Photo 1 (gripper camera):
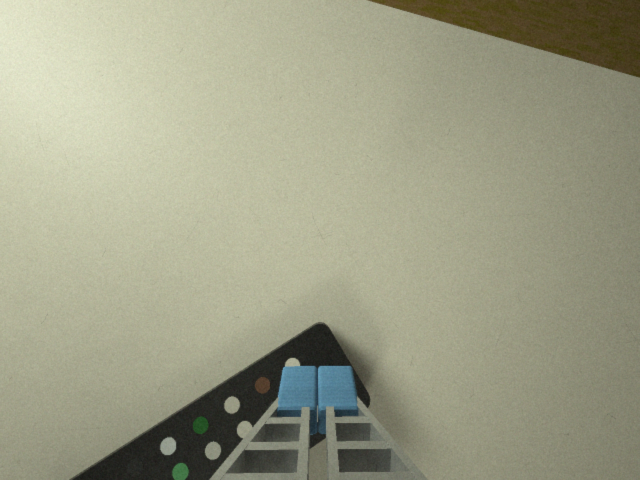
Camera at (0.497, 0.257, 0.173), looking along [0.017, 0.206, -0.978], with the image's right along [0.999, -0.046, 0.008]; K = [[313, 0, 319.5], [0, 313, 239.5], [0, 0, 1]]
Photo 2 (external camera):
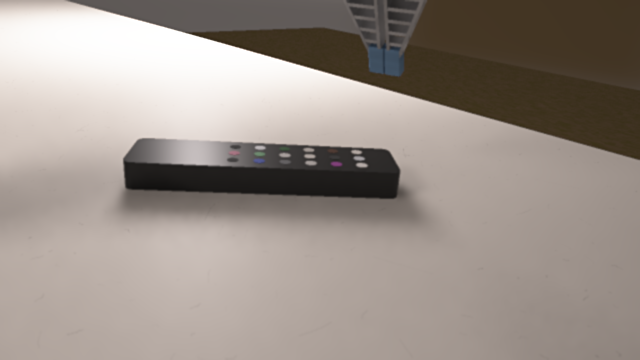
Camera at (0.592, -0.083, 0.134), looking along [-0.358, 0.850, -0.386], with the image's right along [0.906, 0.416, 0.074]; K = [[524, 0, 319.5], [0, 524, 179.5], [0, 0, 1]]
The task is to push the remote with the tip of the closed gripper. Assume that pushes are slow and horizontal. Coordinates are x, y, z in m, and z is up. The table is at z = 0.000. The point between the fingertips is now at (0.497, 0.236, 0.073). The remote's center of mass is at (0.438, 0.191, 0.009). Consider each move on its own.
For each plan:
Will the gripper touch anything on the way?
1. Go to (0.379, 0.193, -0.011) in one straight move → Yes.
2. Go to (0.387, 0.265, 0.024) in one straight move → No.
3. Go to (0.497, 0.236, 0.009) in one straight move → Yes.
